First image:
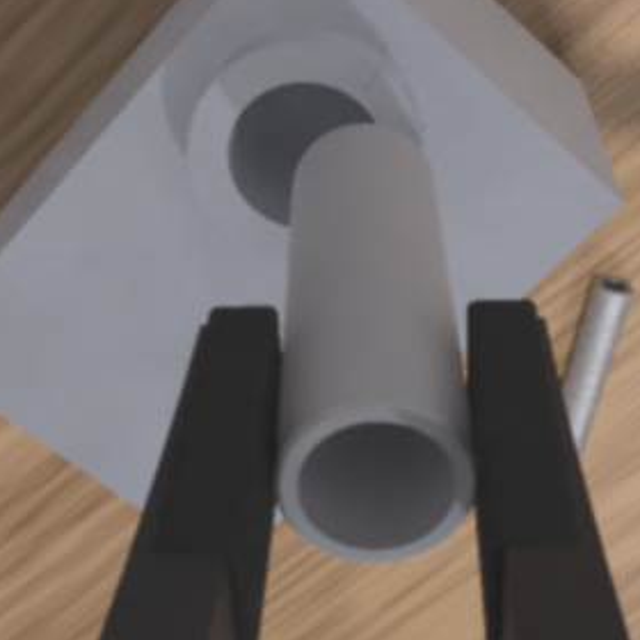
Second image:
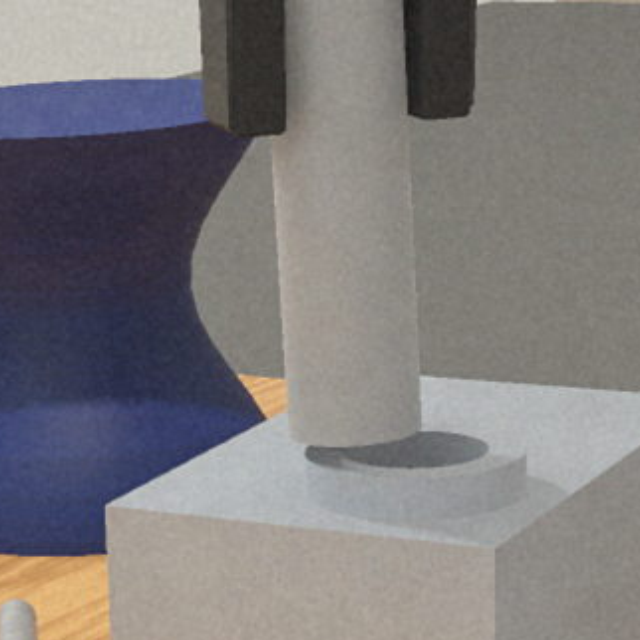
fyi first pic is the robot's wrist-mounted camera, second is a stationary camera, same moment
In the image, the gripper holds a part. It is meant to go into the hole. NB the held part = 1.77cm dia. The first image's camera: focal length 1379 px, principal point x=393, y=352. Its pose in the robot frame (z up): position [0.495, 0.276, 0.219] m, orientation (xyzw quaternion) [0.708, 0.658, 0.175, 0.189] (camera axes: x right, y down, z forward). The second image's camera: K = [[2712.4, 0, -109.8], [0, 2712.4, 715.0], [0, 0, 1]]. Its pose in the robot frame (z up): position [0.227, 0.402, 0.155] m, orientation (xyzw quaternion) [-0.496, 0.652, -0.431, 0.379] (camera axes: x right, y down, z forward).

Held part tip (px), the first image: x=364, y=191
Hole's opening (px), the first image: x=306, y=157
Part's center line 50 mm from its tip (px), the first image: x=373, y=419
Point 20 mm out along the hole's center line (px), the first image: x=296, y=225
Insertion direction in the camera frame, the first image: [0.00, -0.50, 0.87]
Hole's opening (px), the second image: x=414, y=449
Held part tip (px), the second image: x=355, y=430
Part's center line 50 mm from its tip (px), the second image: x=334, y=51
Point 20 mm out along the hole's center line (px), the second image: x=414, y=301
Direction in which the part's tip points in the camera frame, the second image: [0.11, 0.94, 0.32]
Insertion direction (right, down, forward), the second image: [0.07, 0.94, 0.34]
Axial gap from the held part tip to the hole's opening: 2.6 mm
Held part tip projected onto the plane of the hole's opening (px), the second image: x=355, y=448
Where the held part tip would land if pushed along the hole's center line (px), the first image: x=364, y=183

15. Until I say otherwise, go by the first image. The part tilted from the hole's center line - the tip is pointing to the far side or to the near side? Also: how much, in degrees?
Near side, 1°

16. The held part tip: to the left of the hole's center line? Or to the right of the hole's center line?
Right

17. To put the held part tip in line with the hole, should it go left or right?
Left

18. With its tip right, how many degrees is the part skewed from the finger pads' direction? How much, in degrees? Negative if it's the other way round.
-2

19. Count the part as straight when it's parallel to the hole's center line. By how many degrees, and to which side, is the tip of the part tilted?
2° to the left

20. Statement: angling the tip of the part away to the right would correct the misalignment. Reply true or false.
true

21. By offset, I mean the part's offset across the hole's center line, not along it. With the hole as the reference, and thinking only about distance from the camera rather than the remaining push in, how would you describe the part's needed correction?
Closer to the camera

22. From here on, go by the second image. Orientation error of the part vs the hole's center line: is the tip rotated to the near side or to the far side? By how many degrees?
Near side, 1°
